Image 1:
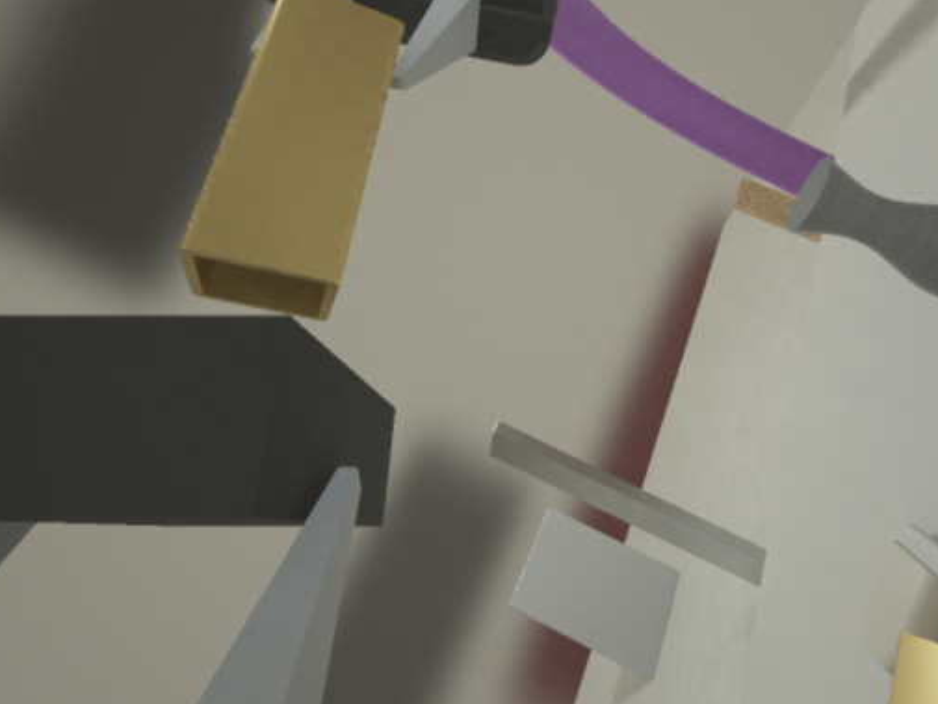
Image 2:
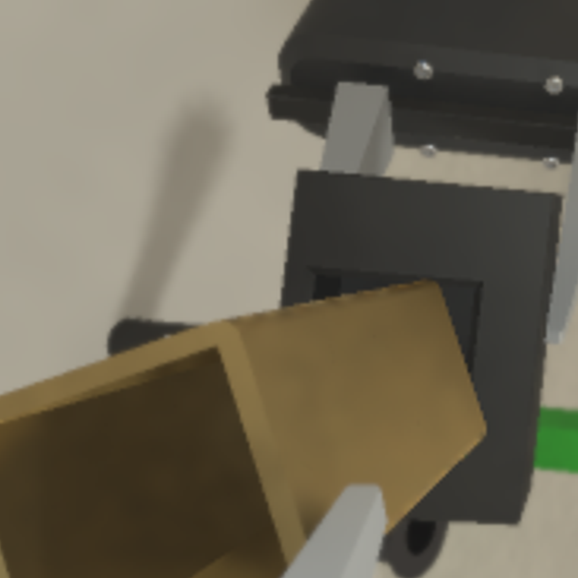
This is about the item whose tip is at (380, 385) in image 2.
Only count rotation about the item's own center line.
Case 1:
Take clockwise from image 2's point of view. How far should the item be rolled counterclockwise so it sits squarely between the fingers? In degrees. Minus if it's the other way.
-19
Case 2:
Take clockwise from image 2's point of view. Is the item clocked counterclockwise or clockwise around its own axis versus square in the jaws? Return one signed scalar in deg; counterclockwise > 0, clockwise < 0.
19
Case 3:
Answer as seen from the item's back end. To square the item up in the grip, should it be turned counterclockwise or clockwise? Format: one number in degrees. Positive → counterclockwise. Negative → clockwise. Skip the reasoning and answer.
-19
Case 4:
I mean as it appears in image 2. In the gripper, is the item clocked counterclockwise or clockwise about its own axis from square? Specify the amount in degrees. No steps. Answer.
counterclockwise, 19 degrees
